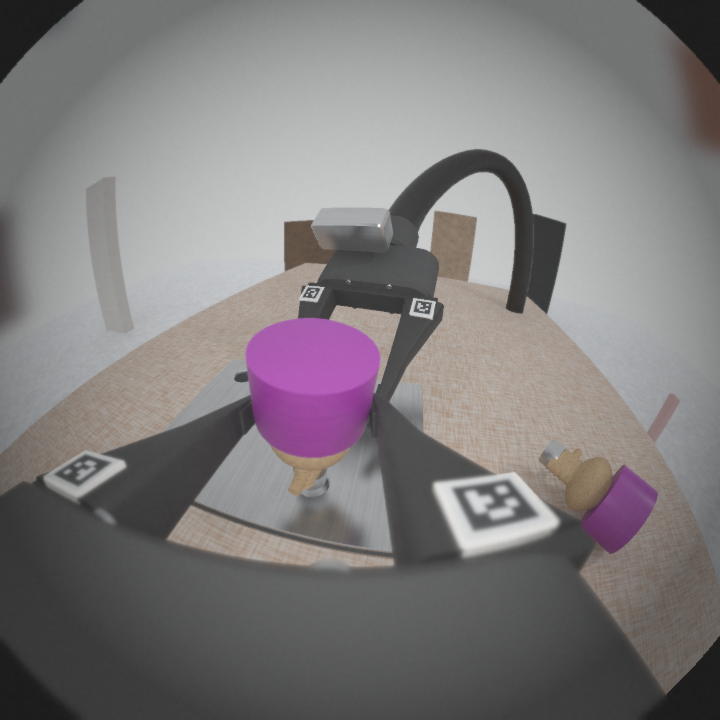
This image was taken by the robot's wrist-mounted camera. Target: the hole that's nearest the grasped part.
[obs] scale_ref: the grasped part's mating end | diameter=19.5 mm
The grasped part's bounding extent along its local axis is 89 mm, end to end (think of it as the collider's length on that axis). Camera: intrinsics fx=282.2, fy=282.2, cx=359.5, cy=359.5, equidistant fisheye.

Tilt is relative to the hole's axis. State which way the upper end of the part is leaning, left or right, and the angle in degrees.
Right, 3 degrees
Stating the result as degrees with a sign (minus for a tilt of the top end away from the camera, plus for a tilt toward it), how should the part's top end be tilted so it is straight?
-6°
